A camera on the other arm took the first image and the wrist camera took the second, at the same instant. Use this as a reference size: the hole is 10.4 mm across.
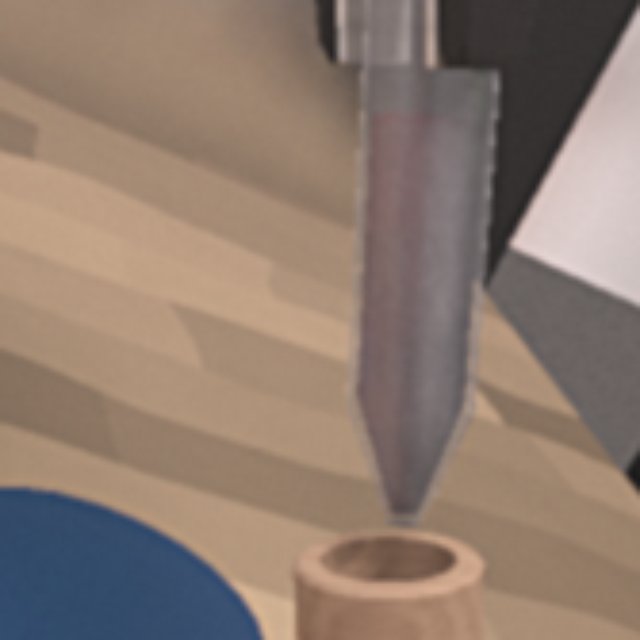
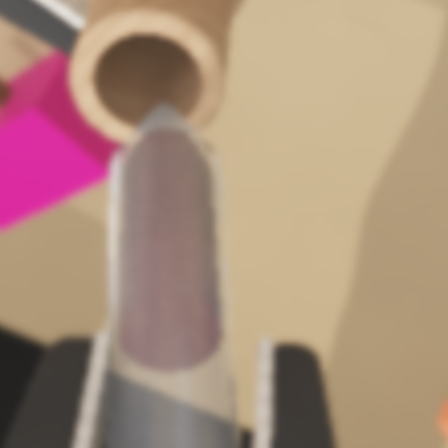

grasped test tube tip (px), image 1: [403, 523]
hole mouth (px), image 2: [147, 82]
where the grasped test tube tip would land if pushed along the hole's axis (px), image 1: [403, 547]
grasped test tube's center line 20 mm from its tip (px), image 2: [168, 256]
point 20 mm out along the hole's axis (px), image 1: [387, 290]
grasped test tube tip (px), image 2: [164, 114]
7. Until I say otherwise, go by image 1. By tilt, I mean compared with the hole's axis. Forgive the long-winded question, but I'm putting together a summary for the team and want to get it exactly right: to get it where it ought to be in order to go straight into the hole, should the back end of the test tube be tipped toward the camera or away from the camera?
Toward
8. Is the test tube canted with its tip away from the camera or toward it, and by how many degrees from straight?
Tip toward the camera, 8°
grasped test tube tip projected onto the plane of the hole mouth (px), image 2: [166, 105]
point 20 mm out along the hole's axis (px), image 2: [125, 194]
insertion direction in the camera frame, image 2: [-0.01, -0.53, 0.85]
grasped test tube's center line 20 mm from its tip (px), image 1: [419, 255]
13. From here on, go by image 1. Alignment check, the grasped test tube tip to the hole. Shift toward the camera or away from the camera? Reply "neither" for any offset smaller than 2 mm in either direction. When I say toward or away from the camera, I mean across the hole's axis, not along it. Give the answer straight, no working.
toward
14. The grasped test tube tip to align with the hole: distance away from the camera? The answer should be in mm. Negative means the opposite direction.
-2.7
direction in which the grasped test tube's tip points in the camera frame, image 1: [-0.07, 0.96, 0.25]
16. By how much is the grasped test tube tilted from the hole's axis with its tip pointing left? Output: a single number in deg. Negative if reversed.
3
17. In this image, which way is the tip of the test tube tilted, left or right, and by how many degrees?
Left, 3 degrees
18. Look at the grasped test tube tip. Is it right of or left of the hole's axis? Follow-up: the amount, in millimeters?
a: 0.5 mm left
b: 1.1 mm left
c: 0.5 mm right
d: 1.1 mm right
d
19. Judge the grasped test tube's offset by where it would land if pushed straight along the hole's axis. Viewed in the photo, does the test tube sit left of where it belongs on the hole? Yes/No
No
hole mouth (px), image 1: [389, 559]
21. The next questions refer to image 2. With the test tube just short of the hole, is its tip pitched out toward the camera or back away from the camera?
Out toward the camera
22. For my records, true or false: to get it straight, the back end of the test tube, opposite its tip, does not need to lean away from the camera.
True
